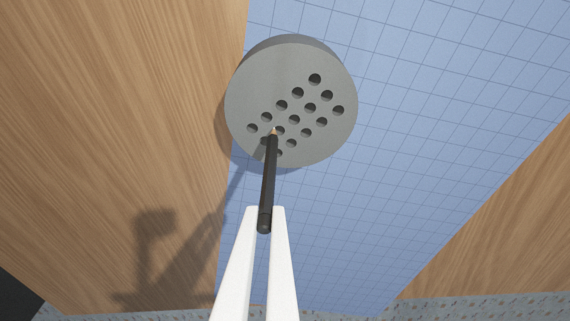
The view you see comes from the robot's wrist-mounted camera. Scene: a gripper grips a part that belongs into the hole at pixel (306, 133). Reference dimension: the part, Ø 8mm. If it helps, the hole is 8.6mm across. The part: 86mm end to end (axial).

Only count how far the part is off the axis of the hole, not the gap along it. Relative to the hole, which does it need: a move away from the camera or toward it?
away
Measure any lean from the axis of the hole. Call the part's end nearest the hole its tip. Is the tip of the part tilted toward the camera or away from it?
toward
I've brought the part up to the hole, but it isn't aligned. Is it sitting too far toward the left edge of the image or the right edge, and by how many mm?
The left edge, 24 mm
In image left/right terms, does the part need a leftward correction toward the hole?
No
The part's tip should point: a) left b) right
a
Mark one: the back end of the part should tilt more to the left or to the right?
right
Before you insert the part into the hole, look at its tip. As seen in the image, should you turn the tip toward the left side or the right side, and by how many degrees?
The left side, 2 degrees
